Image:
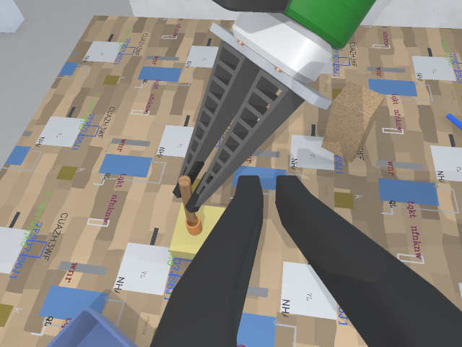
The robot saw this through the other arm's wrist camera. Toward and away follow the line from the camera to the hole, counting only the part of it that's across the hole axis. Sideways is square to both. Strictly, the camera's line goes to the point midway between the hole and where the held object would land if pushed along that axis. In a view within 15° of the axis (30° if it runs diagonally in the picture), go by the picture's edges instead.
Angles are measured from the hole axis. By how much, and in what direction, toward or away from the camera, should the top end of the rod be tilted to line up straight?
8° away from the camera
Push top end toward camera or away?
away
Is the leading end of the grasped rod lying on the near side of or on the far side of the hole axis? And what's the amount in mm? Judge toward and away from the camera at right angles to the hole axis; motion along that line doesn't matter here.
Far side, 0.6 mm
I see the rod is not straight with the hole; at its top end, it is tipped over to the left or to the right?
It is tipped to the right.
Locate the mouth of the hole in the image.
(192, 221)
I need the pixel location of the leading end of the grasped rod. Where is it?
(191, 217)
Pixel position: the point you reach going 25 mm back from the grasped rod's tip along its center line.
(189, 207)
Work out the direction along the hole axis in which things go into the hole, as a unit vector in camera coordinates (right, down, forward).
[0.06, 0.54, 0.84]
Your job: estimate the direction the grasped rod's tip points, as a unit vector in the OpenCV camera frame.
[-0.04, 0.45, 0.89]
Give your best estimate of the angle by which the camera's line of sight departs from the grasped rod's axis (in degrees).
20 degrees
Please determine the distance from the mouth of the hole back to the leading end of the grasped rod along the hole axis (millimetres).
6.3 mm
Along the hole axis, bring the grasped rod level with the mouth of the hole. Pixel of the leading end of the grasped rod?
(192, 220)
